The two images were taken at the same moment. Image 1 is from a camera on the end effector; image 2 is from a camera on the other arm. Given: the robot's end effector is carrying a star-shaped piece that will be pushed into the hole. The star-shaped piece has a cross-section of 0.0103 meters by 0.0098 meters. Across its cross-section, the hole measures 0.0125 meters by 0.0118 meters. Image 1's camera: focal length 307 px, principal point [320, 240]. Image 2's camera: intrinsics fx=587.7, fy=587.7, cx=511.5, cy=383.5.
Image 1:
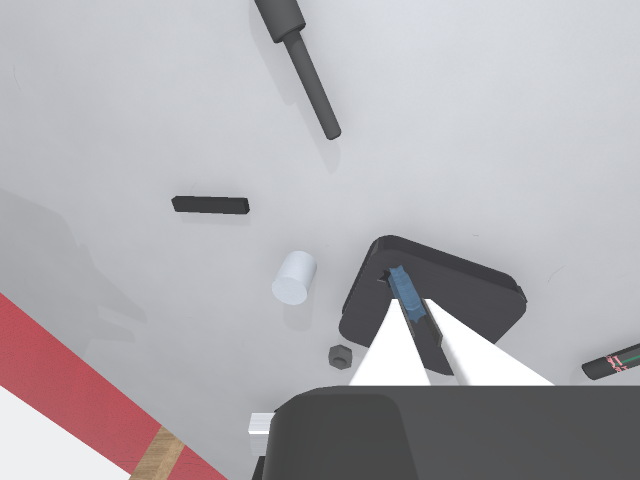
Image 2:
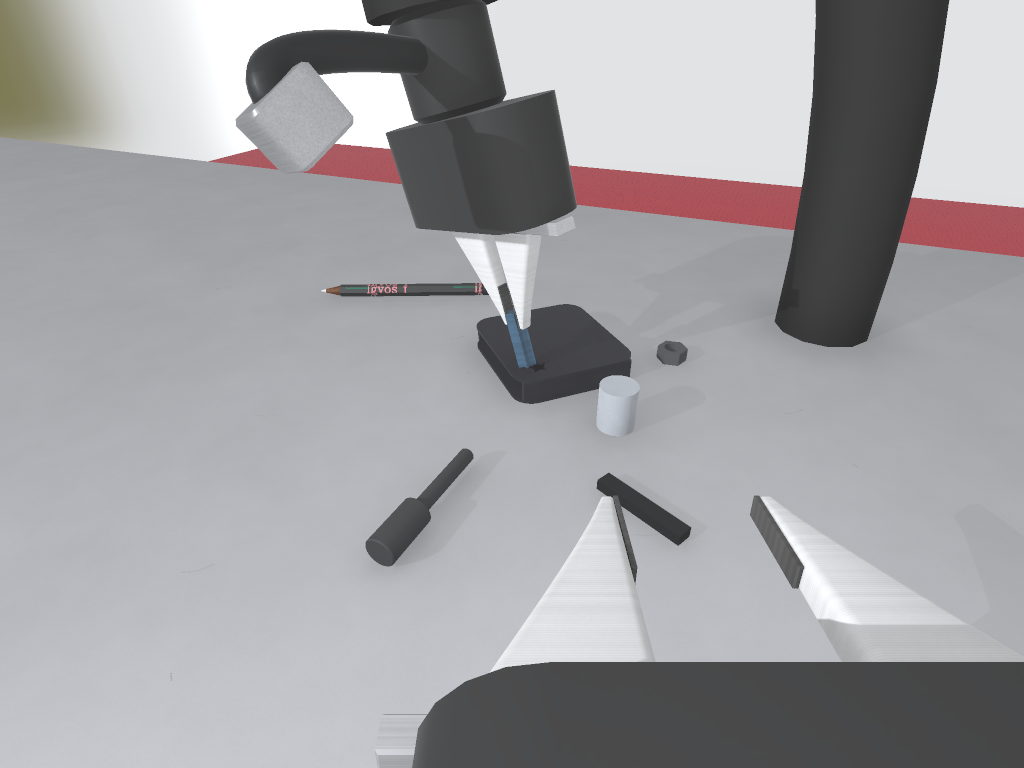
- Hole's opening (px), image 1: [390, 278]
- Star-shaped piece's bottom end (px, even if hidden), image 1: [396, 272]
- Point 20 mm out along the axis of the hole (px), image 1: [389, 304]
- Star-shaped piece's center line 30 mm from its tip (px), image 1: [412, 309]
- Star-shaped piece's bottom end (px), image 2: [527, 365]
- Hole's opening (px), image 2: [537, 366]
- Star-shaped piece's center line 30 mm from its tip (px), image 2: [515, 317]
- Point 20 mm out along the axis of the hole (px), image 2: [538, 335]
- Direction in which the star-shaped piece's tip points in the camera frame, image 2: [0.24, 0.86, 0.45]
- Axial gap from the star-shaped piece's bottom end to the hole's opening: 0.001 m
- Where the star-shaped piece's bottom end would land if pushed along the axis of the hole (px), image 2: [527, 366]
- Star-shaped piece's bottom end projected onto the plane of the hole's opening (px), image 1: [396, 271]
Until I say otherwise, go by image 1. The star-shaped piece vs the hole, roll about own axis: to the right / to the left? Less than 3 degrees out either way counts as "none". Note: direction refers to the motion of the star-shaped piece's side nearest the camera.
Left
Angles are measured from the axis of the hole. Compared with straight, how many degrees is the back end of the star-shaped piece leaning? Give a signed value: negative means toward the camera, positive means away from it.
-7°
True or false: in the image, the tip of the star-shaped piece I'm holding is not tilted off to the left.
False
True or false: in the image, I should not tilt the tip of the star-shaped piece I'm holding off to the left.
True
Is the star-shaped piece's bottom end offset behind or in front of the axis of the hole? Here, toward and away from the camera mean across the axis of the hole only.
In front
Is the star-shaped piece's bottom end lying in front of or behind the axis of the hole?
In front
